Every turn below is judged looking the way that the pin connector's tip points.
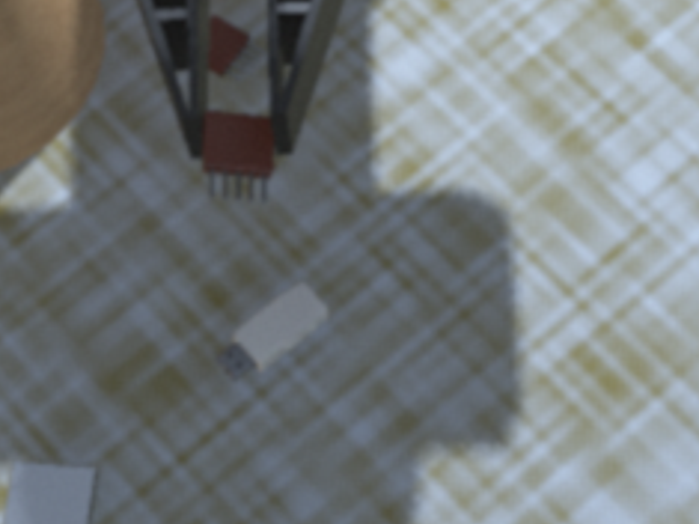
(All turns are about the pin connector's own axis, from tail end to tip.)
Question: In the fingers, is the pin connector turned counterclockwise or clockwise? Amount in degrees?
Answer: counterclockwise, 18°
